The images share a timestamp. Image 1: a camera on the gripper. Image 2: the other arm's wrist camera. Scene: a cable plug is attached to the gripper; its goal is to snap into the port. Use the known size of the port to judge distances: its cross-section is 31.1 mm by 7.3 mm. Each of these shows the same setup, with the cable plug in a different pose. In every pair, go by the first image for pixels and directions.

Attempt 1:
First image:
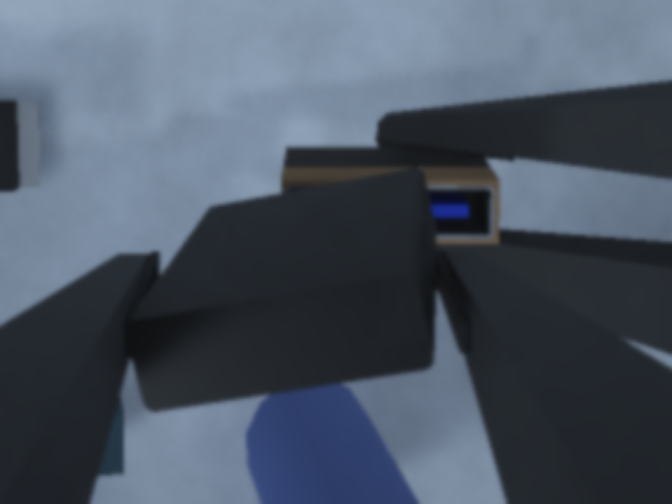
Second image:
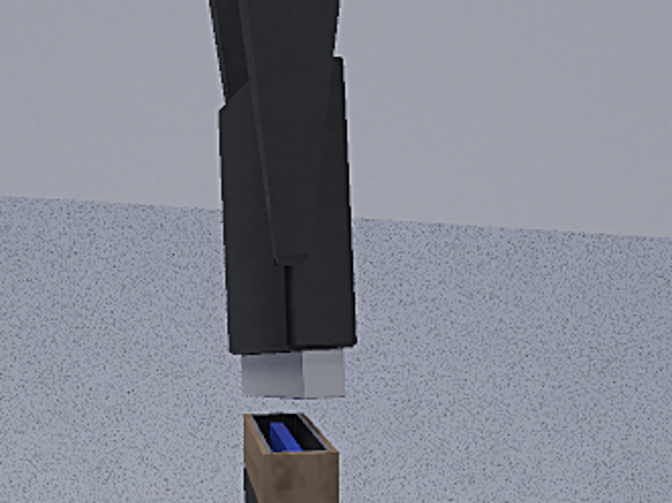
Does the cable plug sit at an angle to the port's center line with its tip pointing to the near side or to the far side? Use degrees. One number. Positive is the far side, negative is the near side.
-1
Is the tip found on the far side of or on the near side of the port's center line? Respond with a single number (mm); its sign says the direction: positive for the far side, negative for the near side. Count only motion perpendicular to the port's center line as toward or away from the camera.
-2.9
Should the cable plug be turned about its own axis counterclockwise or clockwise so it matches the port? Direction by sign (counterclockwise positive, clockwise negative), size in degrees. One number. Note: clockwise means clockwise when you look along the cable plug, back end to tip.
-13
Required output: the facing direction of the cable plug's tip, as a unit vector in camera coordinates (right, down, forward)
[0.13, -0.15, 0.98]

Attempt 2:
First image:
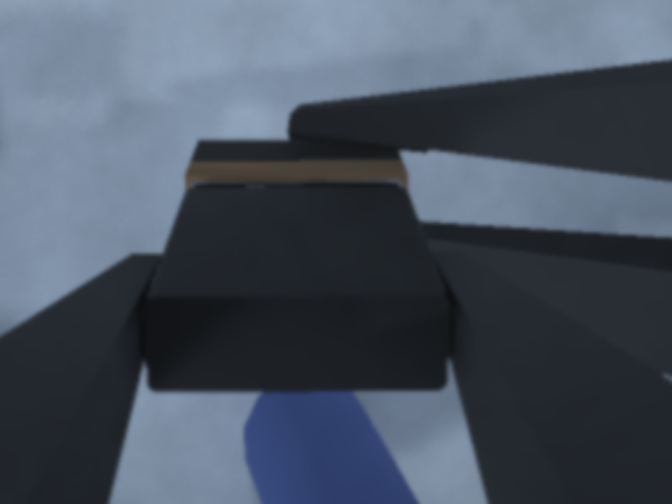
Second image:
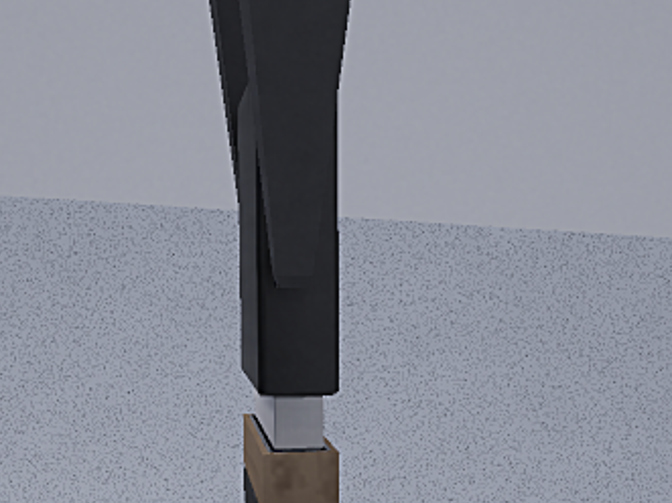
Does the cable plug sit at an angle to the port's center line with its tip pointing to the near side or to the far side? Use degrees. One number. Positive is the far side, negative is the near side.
0
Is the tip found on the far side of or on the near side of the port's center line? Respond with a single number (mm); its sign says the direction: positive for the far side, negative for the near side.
0.0
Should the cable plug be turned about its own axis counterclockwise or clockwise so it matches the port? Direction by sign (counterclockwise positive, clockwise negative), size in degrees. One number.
0
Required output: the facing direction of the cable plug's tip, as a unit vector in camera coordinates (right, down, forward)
[0.00, -0.15, 0.99]
